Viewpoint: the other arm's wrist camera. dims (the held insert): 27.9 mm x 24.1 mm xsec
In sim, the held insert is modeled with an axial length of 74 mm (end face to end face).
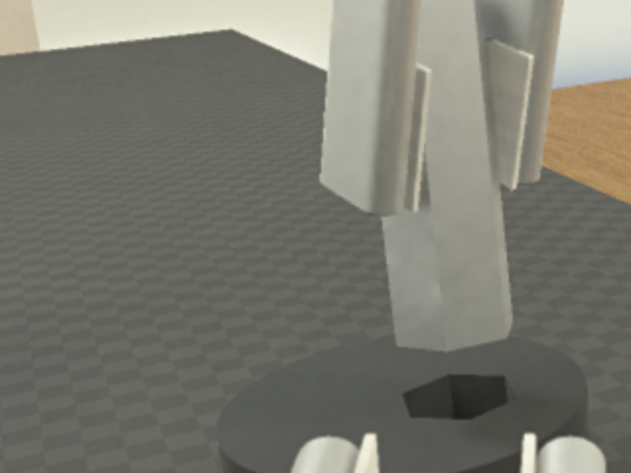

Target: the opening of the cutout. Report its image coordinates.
[459, 395]
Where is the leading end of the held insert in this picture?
[455, 333]
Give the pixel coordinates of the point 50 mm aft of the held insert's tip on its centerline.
[432, 109]
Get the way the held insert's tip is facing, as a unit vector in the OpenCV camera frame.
[0.08, 0.98, 0.17]
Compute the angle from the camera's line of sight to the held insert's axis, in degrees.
75 deg
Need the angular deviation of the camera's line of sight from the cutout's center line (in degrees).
67 deg
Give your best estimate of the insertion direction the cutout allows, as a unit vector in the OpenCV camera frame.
[0.07, 0.96, 0.26]
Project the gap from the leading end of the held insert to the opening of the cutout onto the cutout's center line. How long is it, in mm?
18 mm
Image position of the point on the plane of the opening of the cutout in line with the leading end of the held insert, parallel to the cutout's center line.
[463, 406]
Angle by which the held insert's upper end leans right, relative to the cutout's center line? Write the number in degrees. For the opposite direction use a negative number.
0
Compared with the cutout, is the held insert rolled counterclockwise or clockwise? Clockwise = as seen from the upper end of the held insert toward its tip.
Clockwise
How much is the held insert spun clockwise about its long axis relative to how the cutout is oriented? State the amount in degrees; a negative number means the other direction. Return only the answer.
17
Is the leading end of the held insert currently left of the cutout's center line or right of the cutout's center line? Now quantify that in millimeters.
Right, 1 mm
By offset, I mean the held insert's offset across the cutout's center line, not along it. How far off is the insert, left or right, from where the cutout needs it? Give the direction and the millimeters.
1 mm right
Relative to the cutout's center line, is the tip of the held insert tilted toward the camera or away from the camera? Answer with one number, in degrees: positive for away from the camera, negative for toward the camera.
-5
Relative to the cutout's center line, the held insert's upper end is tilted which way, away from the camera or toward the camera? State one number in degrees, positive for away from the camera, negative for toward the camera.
5
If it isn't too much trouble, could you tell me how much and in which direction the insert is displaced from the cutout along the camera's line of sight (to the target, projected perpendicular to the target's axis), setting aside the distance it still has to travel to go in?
6 mm toward the camera
